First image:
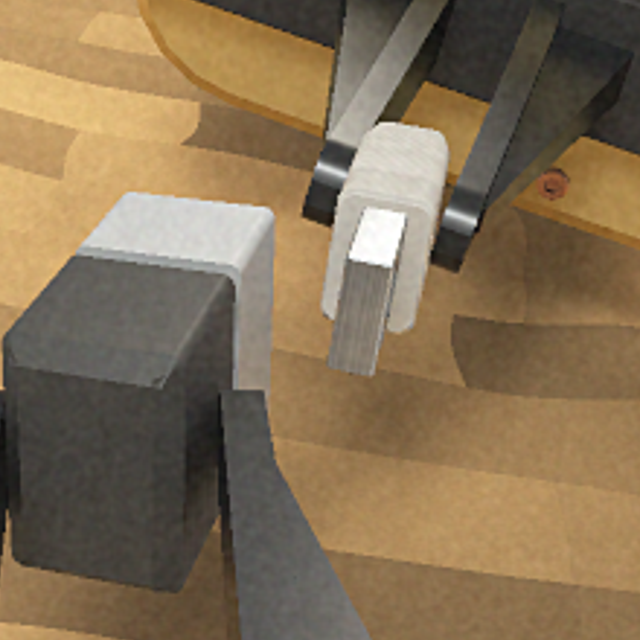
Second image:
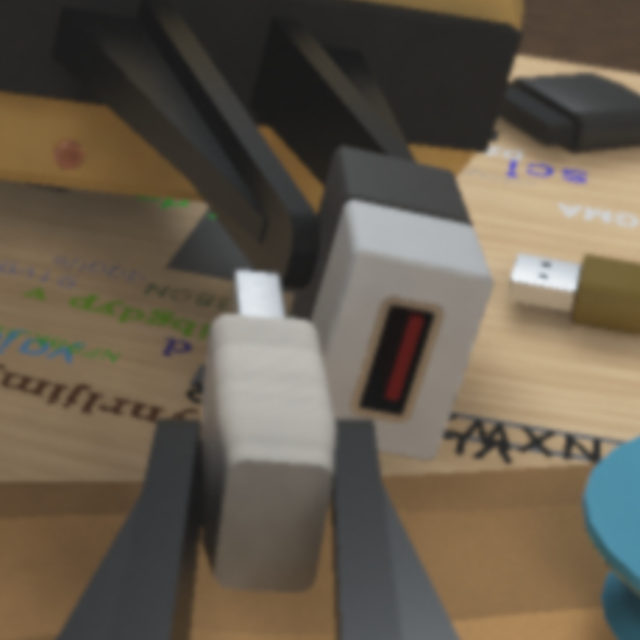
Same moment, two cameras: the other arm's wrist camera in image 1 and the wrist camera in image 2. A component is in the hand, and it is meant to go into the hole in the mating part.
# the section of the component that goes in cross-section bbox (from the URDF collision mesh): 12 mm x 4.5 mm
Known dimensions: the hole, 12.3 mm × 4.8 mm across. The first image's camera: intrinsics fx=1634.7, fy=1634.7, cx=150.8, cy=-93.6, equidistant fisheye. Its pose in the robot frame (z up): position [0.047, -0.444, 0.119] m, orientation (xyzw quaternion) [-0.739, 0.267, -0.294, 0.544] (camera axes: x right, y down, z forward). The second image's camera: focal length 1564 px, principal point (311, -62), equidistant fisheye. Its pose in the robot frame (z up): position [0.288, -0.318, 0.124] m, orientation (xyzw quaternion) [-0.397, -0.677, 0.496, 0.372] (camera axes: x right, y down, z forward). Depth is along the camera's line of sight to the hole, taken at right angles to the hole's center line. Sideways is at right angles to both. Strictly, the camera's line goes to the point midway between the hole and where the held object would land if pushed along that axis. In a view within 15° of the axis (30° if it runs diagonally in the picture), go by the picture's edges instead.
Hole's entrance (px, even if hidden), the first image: (197, 306)
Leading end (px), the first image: (359, 318)
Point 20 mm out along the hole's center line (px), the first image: (248, 224)
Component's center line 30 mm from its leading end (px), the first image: (397, 196)
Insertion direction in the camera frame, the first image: [-0.29, 0.21, -0.93]
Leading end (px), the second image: (249, 325)
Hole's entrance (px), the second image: (396, 360)
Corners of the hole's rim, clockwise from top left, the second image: (389, 302), (436, 312), (402, 416), (357, 407)
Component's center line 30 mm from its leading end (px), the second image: (268, 492)
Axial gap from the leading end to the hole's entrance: 0.3 mm
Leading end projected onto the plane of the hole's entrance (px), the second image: (249, 324)
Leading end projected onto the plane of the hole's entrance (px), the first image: (358, 319)
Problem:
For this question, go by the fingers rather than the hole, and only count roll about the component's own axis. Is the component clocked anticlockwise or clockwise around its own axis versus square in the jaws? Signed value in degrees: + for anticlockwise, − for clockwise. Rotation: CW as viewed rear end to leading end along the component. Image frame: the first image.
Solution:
-8
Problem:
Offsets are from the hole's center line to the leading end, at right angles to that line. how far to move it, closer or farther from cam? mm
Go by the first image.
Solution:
farther, 6.5 mm
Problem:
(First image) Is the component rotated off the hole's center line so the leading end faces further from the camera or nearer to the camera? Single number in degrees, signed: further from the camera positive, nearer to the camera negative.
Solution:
-1
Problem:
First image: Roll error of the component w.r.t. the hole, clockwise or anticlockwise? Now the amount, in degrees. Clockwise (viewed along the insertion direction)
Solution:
Anticlockwise, 7°
